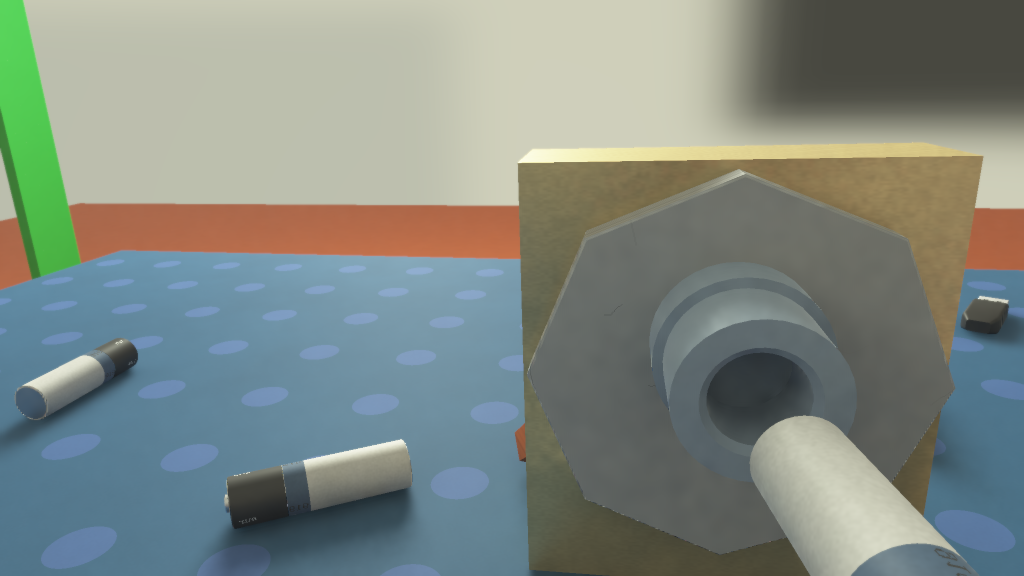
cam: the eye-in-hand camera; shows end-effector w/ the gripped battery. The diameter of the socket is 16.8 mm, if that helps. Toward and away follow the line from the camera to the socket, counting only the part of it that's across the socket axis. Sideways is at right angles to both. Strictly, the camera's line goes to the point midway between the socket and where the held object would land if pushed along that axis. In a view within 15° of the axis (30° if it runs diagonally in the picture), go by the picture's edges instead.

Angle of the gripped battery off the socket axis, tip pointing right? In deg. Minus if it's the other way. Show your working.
Tip at [798, 459]
20 mm back along its center line: [865, 546]
If it were straight, that would be at [840, 548]
The difference has a component of 23.6 px right
At about 9.0 px/mm, that's 23.6 / 9.0 = 2.6 mm
Its back end leans asin(2.6 / 20) = 7° that way, so its tip points left
So: -7
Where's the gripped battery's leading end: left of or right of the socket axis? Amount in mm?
1.7 mm right
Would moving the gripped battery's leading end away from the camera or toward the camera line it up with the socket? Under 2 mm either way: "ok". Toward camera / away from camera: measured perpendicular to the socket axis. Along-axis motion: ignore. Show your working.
Tip at [798, 459], socket at [760, 404]
Gap along the axis ≈ 13.4 mm
Pushed straight in, it lands at [778, 416]
Its miss has a component of 17.6 px away from the camera
Scale that way ≈ 5.63 px/mm
Offset = 17.6 / 5.63 = 3.1 mm
So: Toward
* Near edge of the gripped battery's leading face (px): [780, 419]
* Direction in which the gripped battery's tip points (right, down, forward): [0.01, -0.27, 0.96]
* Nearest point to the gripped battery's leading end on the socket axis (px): [779, 445]
